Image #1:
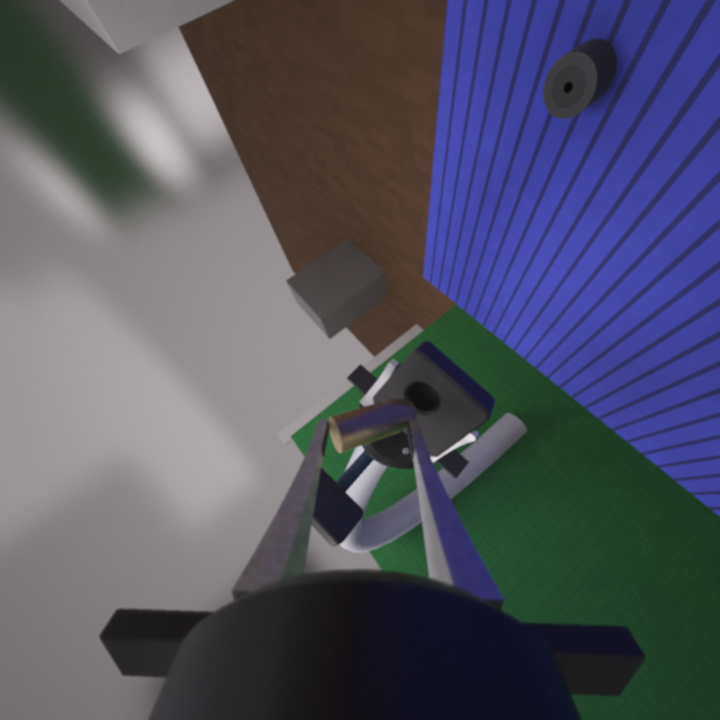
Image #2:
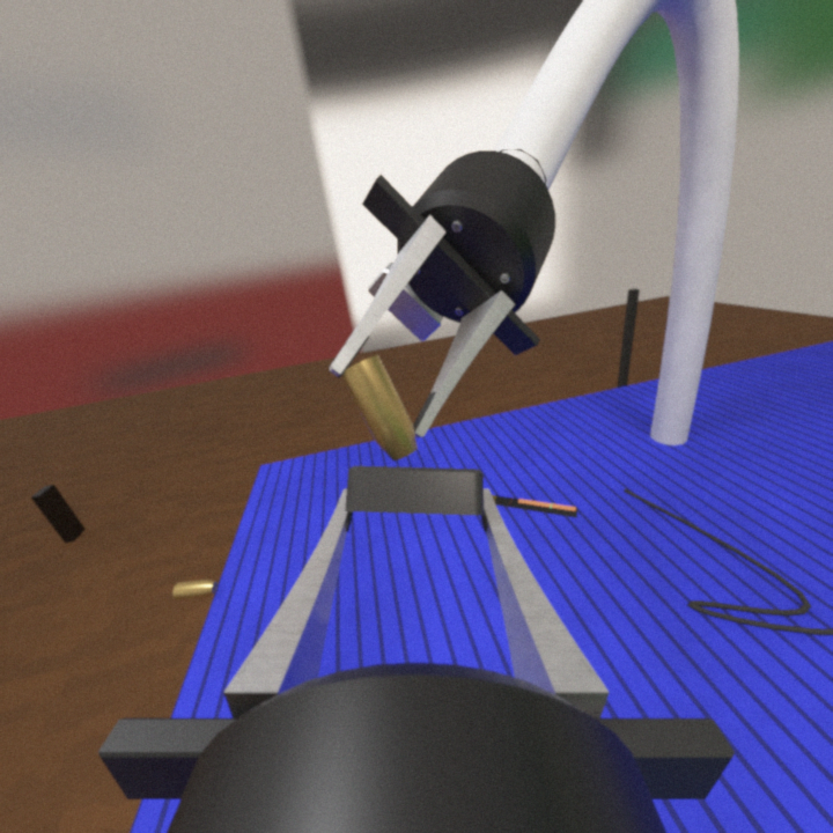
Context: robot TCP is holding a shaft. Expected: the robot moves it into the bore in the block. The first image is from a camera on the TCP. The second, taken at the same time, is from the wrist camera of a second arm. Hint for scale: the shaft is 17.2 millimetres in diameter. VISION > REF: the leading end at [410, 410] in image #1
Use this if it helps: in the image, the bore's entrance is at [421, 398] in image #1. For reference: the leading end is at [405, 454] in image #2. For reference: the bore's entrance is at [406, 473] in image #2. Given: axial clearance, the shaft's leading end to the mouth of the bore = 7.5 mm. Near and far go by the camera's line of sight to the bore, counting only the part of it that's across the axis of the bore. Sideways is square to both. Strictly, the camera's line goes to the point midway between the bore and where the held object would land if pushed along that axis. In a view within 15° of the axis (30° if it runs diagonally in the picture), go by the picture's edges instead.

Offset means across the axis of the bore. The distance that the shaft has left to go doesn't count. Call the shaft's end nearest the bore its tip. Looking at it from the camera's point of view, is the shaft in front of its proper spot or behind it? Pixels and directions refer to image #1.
behind
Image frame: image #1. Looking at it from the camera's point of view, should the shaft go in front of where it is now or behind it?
front
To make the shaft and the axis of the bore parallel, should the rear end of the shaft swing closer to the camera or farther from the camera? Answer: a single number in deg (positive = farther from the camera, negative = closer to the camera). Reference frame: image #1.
-18
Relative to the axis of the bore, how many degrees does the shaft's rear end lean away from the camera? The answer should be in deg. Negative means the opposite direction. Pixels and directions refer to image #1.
18
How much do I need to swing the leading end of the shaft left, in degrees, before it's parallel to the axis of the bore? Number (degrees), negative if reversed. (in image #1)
30
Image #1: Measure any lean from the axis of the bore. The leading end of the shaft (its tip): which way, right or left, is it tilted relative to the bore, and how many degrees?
Right, 30°
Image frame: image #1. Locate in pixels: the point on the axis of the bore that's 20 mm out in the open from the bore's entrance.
[407, 418]
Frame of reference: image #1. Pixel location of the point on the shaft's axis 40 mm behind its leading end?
[337, 433]
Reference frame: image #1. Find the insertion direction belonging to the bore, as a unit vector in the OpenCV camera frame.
[0.50, -0.37, 0.78]
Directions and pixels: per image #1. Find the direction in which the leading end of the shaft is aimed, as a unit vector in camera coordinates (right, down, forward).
[0.90, -0.21, 0.37]
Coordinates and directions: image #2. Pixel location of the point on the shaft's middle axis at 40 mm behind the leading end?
[360, 367]
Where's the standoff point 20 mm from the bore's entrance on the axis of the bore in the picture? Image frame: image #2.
[407, 427]
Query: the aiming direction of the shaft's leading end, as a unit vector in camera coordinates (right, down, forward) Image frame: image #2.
[0.45, 0.89, 0.10]
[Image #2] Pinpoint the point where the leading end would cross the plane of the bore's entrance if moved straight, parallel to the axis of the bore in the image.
[404, 472]
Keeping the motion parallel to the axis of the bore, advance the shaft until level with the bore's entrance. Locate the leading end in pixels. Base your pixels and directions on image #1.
[415, 403]
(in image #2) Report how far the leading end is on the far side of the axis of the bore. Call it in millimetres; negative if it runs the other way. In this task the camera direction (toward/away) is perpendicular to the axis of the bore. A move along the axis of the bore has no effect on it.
-5.1
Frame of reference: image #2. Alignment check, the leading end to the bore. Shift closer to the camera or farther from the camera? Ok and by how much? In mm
Farther, 5.1 mm
